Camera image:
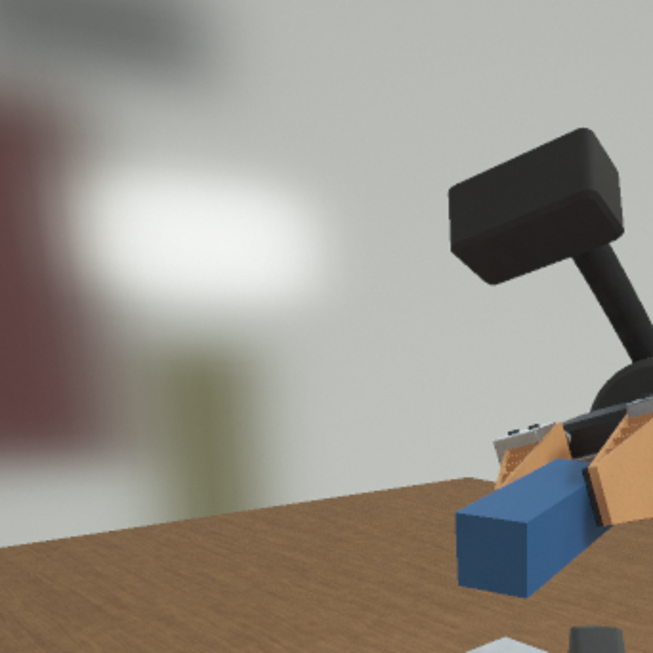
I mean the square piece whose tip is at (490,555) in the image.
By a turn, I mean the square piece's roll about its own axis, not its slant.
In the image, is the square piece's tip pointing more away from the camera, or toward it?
toward
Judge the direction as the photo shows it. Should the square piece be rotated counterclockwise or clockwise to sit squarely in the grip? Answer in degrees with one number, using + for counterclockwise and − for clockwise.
18
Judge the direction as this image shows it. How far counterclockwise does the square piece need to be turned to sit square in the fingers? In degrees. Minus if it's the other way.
18
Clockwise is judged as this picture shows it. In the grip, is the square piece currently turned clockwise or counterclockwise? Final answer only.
clockwise
